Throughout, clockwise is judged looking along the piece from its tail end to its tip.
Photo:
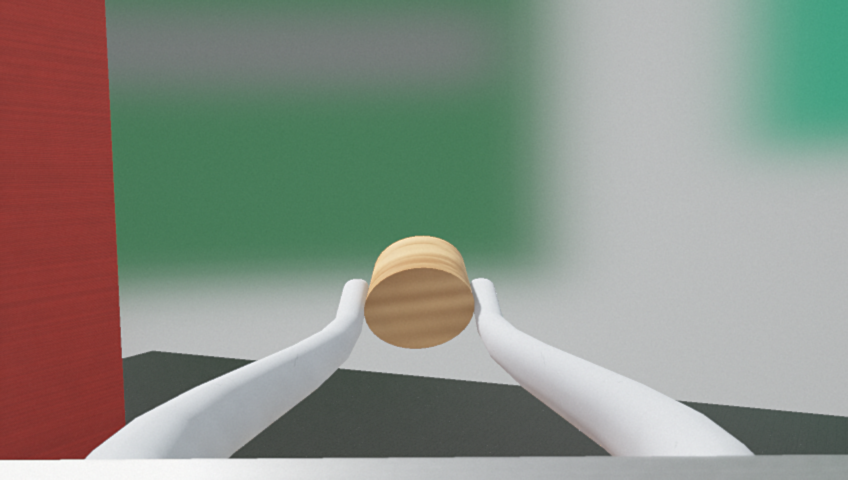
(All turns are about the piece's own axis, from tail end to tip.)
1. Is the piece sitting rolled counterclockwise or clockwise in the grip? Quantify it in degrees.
Counterclockwise, 7°
